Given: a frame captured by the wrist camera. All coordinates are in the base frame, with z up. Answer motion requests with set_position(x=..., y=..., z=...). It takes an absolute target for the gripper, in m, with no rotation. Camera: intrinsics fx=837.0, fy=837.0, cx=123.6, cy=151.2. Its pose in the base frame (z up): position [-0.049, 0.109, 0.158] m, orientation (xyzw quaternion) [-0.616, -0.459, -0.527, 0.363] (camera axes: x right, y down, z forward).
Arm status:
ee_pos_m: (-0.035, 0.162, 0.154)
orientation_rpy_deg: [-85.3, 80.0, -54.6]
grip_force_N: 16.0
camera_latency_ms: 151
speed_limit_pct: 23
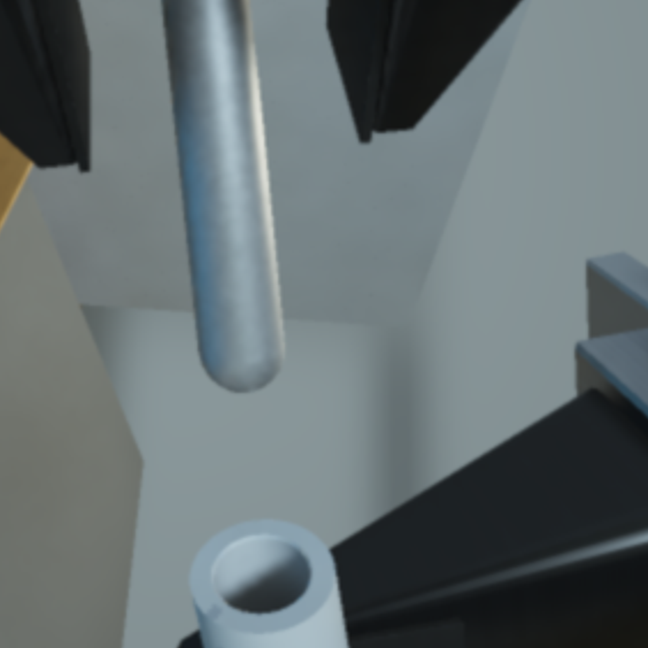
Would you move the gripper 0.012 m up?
set_position(x=-0.035, y=0.162, z=0.166)
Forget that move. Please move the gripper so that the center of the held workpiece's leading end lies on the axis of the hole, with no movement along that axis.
set_position(x=-0.035, y=0.160, z=0.153)
